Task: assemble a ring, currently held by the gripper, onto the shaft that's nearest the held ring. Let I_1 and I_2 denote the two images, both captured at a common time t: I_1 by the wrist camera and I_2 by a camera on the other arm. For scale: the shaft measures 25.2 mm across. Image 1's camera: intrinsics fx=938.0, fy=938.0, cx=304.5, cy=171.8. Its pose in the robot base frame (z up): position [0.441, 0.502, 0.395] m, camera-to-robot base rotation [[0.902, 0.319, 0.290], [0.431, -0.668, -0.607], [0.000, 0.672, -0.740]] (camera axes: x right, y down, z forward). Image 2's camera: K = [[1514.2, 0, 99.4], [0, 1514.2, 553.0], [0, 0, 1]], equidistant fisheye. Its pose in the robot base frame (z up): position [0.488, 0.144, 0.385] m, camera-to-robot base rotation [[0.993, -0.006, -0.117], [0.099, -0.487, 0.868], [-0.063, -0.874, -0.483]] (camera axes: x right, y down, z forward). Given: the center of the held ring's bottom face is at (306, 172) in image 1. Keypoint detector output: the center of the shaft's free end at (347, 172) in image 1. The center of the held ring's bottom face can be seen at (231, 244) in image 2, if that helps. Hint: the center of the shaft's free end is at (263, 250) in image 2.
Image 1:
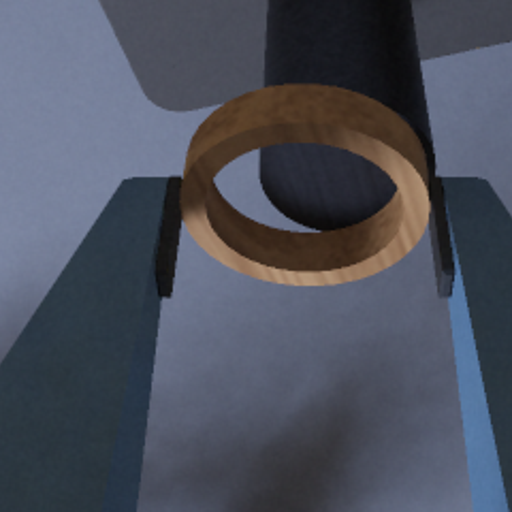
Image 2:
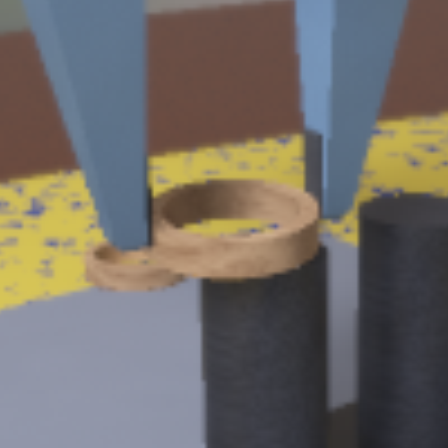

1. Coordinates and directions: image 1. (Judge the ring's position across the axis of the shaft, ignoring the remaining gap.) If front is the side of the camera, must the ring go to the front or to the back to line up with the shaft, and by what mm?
To the back, 1.8 mm.
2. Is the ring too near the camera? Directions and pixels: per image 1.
Yes
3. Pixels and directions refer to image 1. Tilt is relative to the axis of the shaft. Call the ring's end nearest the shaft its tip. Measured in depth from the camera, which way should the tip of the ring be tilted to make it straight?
Away from the camera
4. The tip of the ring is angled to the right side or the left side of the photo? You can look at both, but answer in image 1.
It is angled to the right side.
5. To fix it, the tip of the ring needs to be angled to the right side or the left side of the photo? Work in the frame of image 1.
It needs to be angled to the left side.
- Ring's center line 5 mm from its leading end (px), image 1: (304, 198)
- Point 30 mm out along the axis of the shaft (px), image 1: (355, 342)
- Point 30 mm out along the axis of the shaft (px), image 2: (258, 98)
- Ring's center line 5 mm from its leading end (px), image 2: (231, 220)
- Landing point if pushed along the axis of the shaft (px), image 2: (232, 252)
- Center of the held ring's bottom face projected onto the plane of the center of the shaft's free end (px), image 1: (306, 164)
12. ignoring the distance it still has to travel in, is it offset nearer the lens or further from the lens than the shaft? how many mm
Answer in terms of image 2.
nearer the lens, 1.0 mm
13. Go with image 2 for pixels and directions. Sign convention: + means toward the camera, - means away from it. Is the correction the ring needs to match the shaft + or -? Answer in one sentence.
The correction is -.
